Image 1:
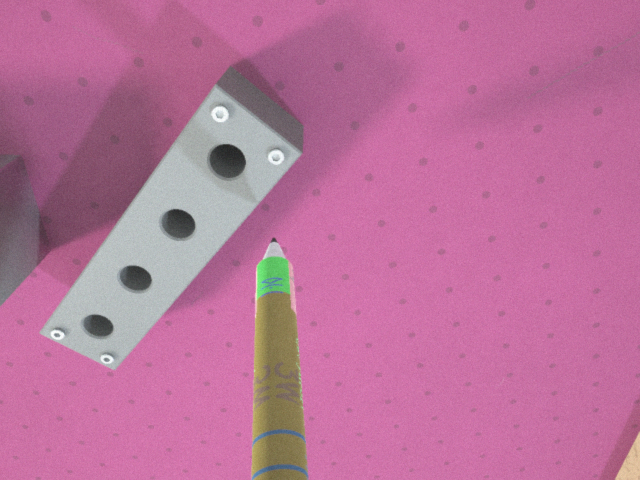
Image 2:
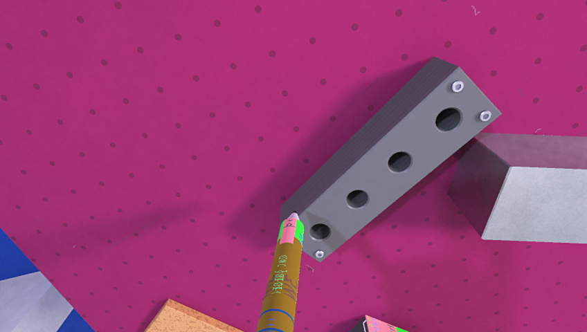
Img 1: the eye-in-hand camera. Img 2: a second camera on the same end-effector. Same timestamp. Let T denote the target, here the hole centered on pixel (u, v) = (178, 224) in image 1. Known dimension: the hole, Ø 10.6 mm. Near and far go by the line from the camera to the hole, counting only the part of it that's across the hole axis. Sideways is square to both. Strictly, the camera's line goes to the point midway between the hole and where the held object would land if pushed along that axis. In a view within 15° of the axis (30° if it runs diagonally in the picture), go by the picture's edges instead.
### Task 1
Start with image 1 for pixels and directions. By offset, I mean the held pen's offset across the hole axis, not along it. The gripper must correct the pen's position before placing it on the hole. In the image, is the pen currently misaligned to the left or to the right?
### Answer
To the right

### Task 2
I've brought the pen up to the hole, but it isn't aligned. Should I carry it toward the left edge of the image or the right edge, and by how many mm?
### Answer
The left edge, 29 mm

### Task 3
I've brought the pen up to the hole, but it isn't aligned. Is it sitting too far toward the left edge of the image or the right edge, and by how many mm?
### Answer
The right edge, 29 mm

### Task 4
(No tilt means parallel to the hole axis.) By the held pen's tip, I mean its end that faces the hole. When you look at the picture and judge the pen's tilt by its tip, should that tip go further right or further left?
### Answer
The tip should go further right.

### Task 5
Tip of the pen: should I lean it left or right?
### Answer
Right.

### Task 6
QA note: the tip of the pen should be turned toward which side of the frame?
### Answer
Right

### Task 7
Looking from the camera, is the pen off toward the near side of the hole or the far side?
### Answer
Near side

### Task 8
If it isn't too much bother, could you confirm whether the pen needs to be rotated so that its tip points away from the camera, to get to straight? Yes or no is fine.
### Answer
Yes
